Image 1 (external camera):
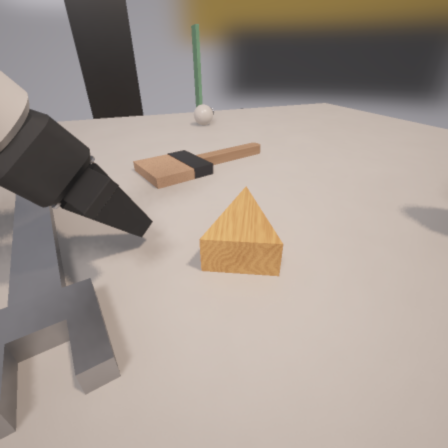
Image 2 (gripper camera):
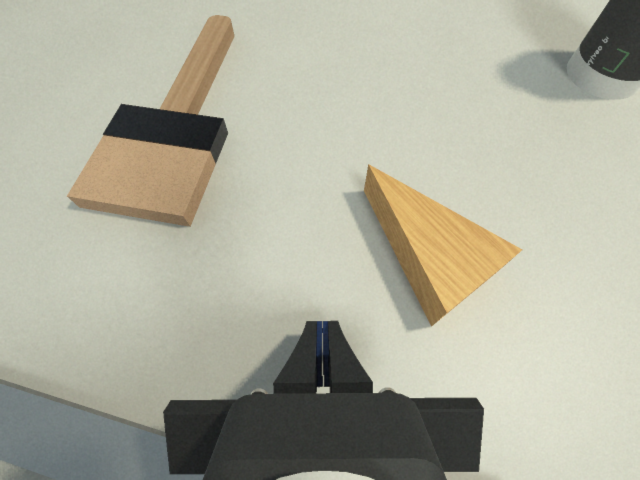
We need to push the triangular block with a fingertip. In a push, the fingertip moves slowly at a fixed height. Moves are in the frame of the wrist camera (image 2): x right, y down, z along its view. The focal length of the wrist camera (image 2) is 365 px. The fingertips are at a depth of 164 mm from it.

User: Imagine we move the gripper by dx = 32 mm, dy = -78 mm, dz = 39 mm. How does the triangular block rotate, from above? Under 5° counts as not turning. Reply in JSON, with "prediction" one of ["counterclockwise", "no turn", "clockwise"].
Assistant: {"prediction": "clockwise"}

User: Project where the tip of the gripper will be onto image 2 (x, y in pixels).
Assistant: [379, 176]

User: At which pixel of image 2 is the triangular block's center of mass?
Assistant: [435, 248]

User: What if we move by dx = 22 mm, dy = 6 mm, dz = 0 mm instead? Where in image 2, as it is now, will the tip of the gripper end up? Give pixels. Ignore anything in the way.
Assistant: [372, 347]

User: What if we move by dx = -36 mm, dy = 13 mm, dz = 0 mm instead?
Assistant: [243, 362]

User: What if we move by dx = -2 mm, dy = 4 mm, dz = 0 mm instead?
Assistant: [318, 343]

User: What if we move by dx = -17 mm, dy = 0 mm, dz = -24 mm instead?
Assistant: [277, 350]
